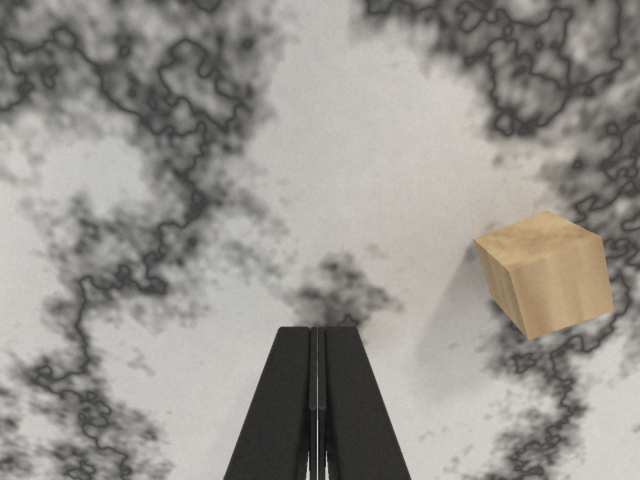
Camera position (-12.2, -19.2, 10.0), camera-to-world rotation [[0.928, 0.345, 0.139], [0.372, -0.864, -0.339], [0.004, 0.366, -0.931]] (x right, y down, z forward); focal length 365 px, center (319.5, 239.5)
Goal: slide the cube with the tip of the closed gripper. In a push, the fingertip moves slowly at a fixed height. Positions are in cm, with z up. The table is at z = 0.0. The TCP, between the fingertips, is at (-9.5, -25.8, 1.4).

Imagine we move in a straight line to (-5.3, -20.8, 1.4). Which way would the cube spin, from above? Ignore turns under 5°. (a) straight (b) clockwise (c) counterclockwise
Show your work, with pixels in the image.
The push goes from (317, 361) to (543, 263).
In the image, it goes mostly right.
The center of mass is at (538, 271). Projected to the push's height, it's at (546, 278).
The push's line passes above the center of mass.
Pushing right, above the center of mass, turns it clockwise.
Answer: b

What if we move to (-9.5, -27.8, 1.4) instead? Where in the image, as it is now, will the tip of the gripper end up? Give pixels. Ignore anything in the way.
(293, 410)
